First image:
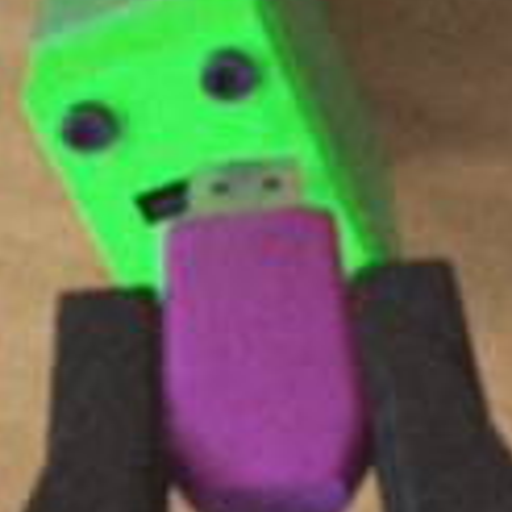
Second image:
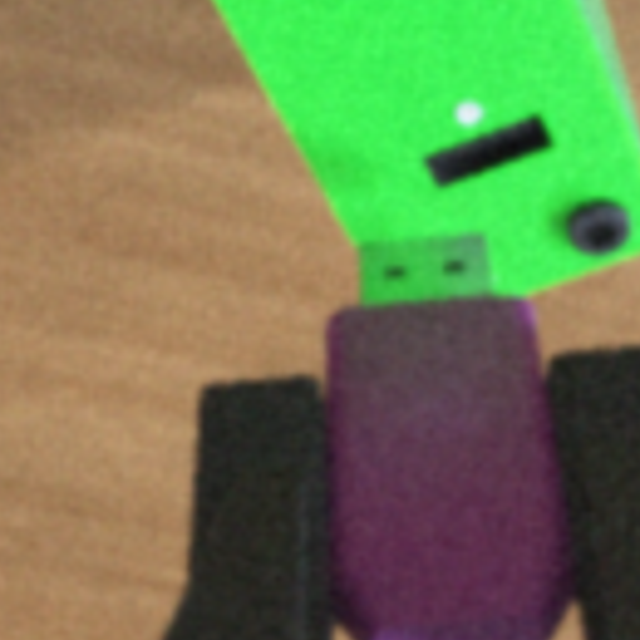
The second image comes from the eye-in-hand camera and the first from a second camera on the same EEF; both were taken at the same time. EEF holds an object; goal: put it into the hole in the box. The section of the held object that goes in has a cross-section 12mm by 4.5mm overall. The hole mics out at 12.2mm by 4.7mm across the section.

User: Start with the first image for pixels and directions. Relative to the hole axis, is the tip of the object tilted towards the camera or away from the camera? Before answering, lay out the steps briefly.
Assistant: Tip at (245, 173)
30 mm back along its center line: (261, 354)
If it were straight, that would be at (248, 333)
The difference has a component of 21.7 px away from the camera
At about 8.72 px/mm, that's 21.7 / 8.72 = 2.5 mm
Its tail end leans asin(2.5 / 30) = 5° that way, so its tip points towards the camera
Answer: Towards

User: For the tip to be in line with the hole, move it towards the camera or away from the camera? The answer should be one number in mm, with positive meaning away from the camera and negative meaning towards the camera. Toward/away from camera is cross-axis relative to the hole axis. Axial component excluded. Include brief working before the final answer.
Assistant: The first image: tip at (245, 173), hole at (186, 194)
The second image: tip at (423, 254), hole at (488, 152)
Let g be the gap along the axis, d the offset away from the first image's camera, and s the offset to the right in the first image
s ≈ 6.5 mm
In the first image it looks -2.5 mm out along the axis: 0.51 g + 0.86 d - 0.03 s = -2.5
In the second image it looks 8.2 mm out along the axis: 0.61 g - 0.78 d - 0.15 s = 8.2
Solving: g = 6.6 mm, d = -6.6 mm
Answer: 6.6

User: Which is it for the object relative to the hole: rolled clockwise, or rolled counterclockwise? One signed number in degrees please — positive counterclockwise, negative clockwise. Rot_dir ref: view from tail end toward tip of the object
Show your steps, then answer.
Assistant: Across its tip, its midline runs from (190, 178) to (299, 168)
Matched to the hole, that would run from (194, 191) to (296, 154)
So it's rolled about 18° clockwise
Answer: -18

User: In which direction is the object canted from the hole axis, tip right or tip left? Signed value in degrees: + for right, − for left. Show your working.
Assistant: Tip at (245, 173)
30 mm back along its center line: (261, 354)
If it were straight, that would be at (248, 333)
The difference has a component of 12.9 px right
At about 10.65 px/mm, that's 12.9 / 10.65 = 1.2 mm
Its tail end leans asin(1.2 / 30) = 2° that way, so its tip points left
Answer: -2

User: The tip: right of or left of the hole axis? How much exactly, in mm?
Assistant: 6.5 mm right

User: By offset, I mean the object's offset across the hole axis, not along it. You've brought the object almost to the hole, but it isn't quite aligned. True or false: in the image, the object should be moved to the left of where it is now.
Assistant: True

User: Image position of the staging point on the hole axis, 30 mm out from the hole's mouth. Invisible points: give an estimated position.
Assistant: (180, 349)

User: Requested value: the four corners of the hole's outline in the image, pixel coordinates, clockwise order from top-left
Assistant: (129, 195), (228, 159), (244, 192), (146, 228)

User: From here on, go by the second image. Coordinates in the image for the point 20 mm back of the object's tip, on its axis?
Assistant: (435, 390)

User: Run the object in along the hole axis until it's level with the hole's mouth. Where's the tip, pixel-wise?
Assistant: (417, 210)

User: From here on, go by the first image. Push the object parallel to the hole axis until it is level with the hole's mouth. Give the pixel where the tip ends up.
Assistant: (244, 144)
